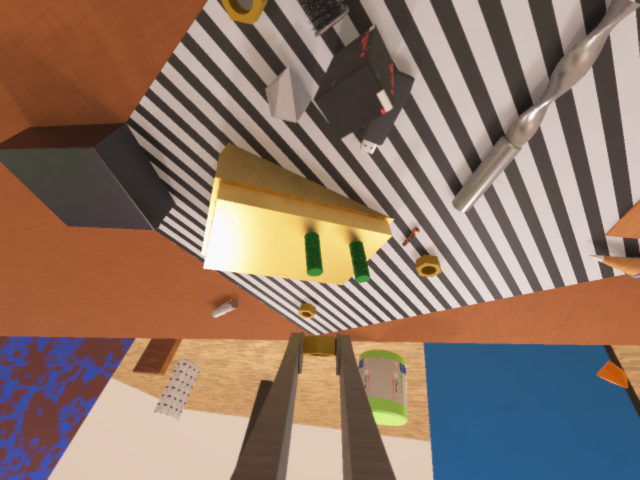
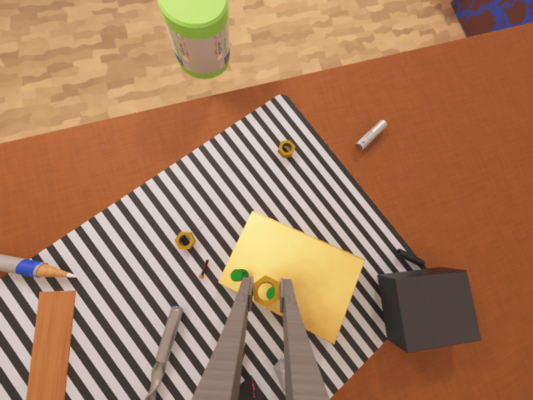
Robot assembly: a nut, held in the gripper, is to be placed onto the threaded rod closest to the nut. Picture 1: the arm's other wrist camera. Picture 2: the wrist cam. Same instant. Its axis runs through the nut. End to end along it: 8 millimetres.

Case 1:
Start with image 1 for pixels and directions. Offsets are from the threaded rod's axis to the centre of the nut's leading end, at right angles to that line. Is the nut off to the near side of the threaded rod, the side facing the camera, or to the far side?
far

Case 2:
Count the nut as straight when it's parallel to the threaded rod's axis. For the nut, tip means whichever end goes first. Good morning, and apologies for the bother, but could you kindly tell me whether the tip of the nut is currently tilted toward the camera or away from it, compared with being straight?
Toward

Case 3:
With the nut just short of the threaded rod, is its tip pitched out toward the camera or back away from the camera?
Out toward the camera

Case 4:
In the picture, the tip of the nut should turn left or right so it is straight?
left

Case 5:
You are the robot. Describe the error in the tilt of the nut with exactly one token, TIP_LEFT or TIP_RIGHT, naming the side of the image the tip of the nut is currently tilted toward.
TIP_RIGHT
